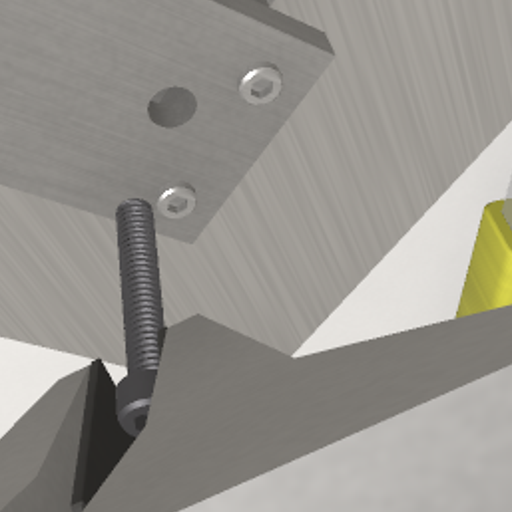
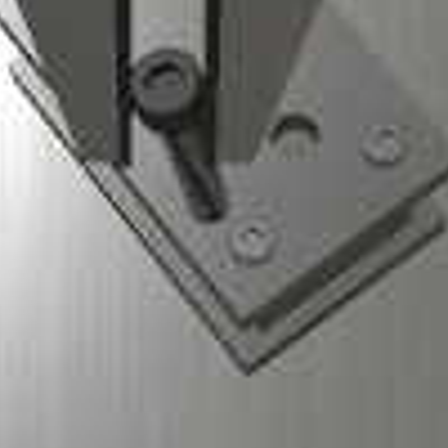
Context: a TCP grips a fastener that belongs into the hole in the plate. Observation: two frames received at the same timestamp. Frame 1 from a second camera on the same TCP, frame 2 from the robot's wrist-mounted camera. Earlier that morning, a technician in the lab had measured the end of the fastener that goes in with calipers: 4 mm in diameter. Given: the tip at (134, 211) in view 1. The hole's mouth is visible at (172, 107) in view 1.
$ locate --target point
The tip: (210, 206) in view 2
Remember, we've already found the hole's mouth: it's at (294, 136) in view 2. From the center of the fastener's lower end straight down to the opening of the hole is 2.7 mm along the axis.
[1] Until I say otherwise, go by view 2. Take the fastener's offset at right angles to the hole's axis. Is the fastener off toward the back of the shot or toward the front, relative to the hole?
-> Toward the front
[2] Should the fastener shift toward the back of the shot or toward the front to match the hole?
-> Toward the back
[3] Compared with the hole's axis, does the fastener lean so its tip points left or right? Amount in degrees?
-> Right, 5 degrees
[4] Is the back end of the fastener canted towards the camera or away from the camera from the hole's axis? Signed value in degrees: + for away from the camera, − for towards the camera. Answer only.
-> +1
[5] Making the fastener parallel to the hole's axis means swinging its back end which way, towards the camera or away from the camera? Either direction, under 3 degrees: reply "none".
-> none
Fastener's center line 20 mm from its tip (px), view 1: (147, 361)
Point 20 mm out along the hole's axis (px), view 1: (210, 246)
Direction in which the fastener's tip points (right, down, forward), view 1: [-0.07, -0.77, 0.64]
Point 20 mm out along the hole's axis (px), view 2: (294, 40)
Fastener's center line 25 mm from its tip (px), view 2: (168, 91)
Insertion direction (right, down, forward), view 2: [0.07, 0.15, 0.99]
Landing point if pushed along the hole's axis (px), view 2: (211, 217)
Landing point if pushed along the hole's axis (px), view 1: (130, 193)
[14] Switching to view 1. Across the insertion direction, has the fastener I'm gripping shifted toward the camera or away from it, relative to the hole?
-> It has shifted away from the camera.
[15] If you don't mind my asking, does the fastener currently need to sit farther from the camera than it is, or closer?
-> closer
